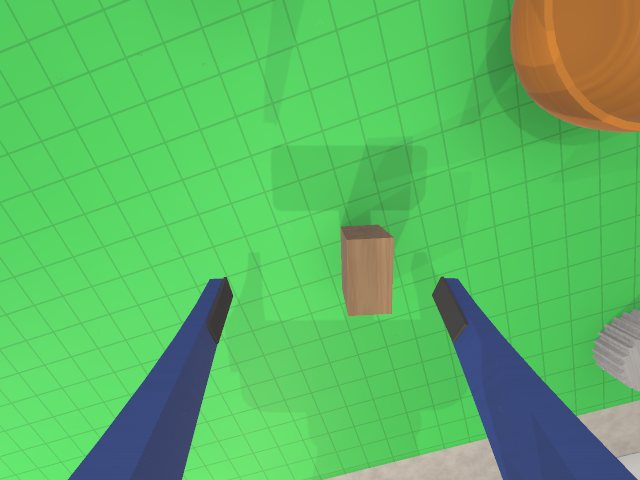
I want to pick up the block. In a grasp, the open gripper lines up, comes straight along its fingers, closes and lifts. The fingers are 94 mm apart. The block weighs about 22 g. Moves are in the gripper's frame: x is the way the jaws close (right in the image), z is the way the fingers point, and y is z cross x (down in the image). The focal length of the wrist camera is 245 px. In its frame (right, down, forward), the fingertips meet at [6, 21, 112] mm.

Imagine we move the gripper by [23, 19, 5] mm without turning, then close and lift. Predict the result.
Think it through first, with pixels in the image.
Open fingertips: [284, 301] and [463, 301]
Their height above the table: 41 mm
Way in: clear.
Between the pads: nothing. They close 5 mm short of it.
Answer: The fingers miss it, and close on air.
